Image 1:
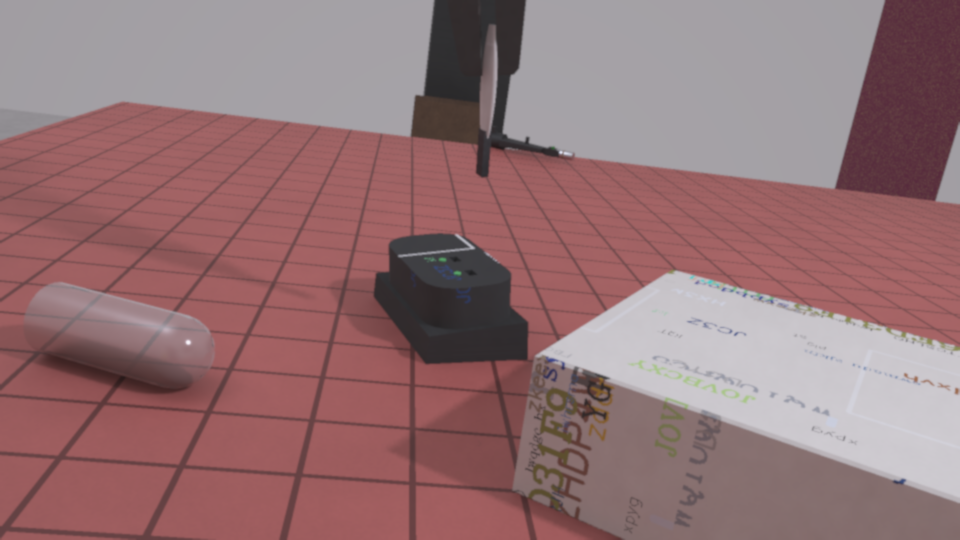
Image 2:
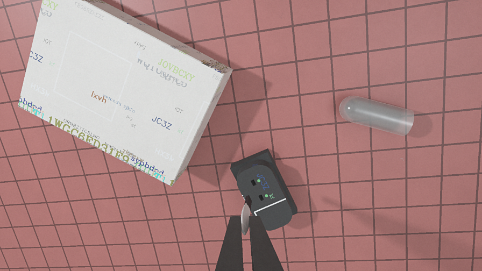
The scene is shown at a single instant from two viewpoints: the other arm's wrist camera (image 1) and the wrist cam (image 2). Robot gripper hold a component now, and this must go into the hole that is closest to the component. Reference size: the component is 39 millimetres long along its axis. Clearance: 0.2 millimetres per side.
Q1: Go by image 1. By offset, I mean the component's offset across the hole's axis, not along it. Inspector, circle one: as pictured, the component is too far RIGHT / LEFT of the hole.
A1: Right
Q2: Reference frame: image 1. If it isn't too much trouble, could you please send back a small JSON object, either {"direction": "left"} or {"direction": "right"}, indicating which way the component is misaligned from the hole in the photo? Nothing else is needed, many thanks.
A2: {"direction": "right"}
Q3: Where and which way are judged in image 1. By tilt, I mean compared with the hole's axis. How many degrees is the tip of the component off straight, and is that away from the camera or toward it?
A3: 2°, away from the camera
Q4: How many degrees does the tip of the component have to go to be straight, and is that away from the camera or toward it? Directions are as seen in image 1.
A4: 2°, toward the camera
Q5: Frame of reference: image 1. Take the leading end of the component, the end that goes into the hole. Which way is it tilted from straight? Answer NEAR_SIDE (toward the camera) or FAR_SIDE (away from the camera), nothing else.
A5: FAR_SIDE
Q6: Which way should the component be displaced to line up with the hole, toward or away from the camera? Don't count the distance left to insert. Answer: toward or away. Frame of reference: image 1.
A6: away
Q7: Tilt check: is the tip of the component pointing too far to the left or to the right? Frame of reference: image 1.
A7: left
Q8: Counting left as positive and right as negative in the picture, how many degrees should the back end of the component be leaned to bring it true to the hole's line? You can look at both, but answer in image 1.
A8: 2°
